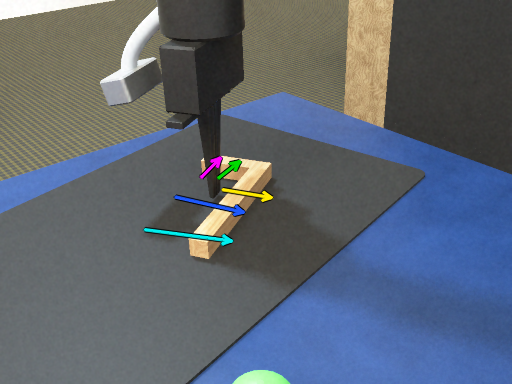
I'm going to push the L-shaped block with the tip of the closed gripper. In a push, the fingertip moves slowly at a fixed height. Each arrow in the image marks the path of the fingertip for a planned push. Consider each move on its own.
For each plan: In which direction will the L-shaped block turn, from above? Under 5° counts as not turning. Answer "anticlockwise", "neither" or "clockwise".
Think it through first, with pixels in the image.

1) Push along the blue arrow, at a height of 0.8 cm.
Center of mass: (233, 194)
Path: (176, 197) to (243, 212)
Looking along the push, its line passes 2.6 cm right of the center of mass.
Pushing on the right turns it counterclockwise.
Answer: anticlockwise

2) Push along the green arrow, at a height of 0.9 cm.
Center of mass: (233, 194)
Path: (218, 177) to (239, 161)
Looking along the push, its line passes 2.9 cm left of the center of mass.
Pushing on the left turns it clockwise.
Answer: clockwise

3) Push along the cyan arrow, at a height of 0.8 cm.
Center of mass: (233, 194)
Path: (145, 229) to (231, 240)
Looking along the push, its line passes 7.6 cm right of the center of mass.
Pushing on the right turns it counterclockwise.
Answer: anticlockwise
